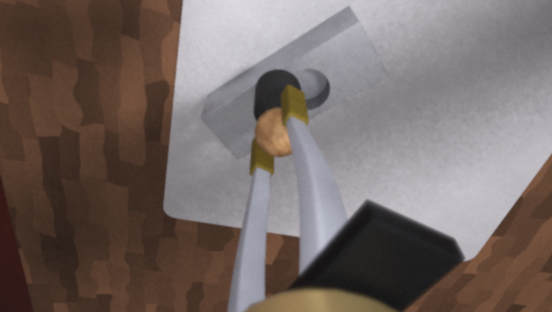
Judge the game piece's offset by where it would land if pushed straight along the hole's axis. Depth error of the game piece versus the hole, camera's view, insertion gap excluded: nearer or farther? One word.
nearer
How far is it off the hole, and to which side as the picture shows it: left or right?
17.0 mm to the left
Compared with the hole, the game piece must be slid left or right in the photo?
Right
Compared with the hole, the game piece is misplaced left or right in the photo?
Left
